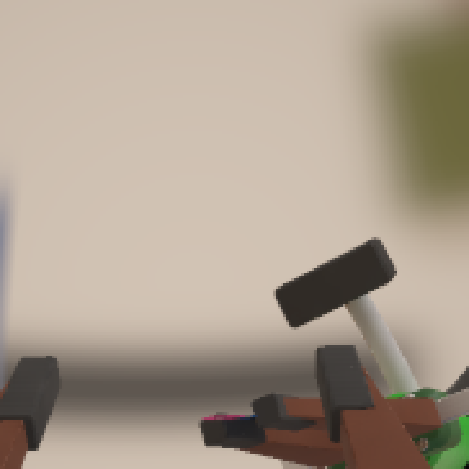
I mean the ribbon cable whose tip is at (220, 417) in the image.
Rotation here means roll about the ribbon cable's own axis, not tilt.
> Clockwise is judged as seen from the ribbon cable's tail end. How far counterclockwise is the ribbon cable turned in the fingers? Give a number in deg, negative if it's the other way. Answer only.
+15

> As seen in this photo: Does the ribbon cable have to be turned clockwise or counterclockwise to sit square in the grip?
Counterclockwise
